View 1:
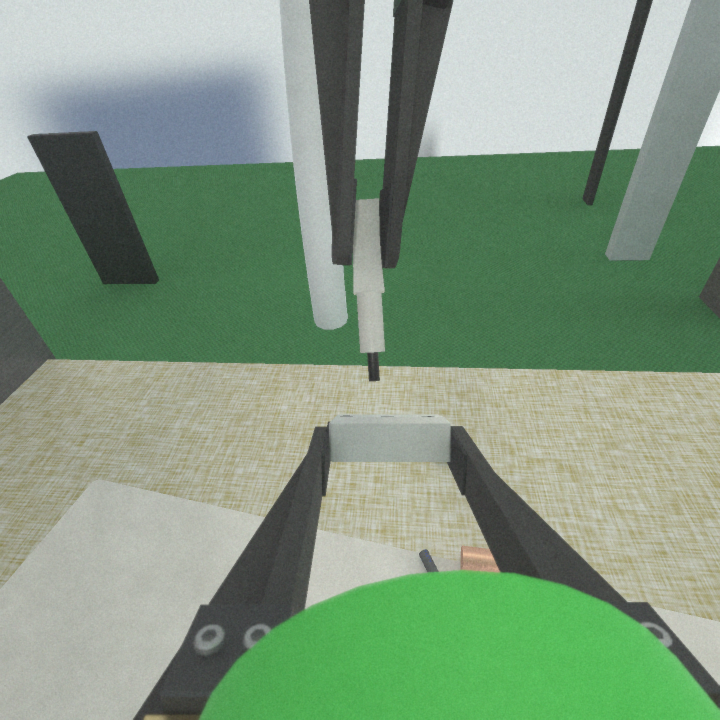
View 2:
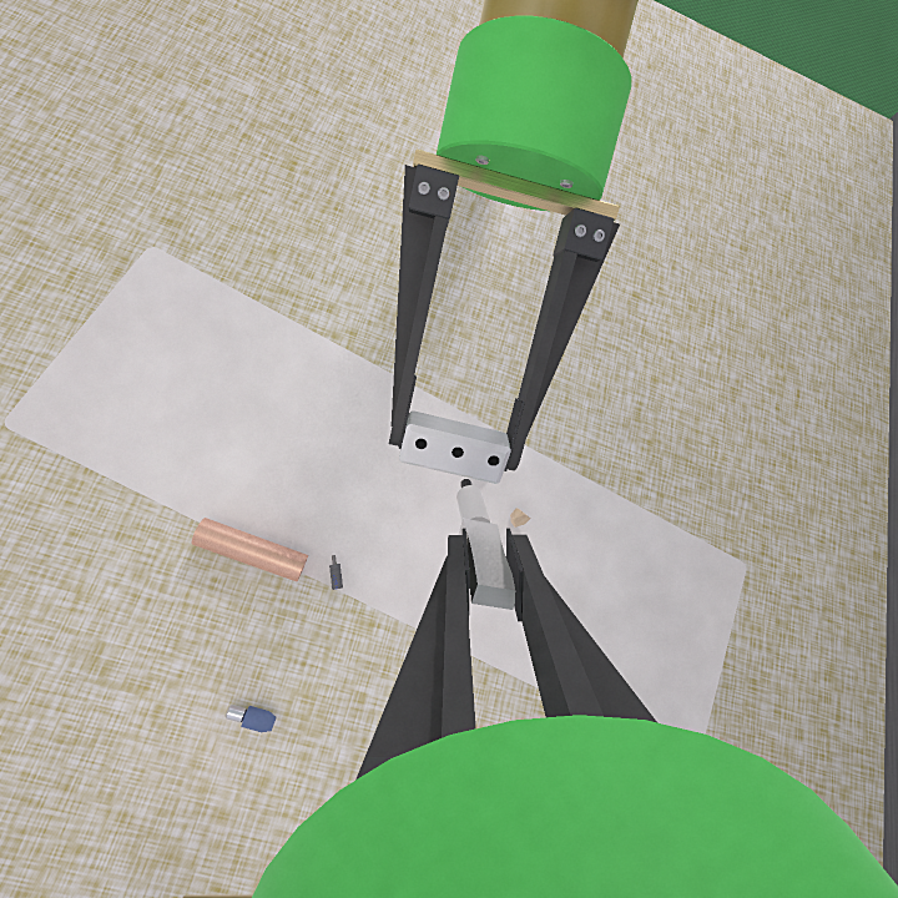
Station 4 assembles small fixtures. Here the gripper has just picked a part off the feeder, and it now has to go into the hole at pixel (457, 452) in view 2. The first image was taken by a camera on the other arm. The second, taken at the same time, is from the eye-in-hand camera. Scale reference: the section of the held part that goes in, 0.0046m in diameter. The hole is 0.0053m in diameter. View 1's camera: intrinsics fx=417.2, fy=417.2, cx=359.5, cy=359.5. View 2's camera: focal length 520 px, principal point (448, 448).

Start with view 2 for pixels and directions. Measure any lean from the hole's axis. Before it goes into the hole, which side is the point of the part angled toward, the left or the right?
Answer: It's angled toward the left.
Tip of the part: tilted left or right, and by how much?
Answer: Left by 5°
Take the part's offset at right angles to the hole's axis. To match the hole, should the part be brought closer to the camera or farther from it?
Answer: Closer
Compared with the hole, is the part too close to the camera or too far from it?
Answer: Too far
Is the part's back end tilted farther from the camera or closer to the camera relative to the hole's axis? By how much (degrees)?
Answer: Closer, 4°
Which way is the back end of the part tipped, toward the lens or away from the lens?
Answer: Toward the lens
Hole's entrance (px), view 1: (387, 416)
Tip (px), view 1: (374, 380)
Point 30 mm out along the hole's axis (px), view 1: (387, 341)
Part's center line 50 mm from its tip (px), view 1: (366, 259)
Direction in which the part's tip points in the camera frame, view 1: [0.06, 1.00, 0.04]
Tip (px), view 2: (466, 483)
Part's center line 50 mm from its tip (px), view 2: (483, 551)
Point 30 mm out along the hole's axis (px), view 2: (458, 488)
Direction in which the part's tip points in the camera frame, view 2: [-0.09, -0.38, 0.92]
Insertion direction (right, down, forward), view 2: [0.00, -0.46, 0.89]
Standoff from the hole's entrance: 14.1 mm
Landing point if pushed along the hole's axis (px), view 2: (465, 466)
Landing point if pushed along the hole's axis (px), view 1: (374, 415)
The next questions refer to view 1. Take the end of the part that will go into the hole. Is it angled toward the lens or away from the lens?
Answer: Away from the lens
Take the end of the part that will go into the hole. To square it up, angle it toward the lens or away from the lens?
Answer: Toward the lens
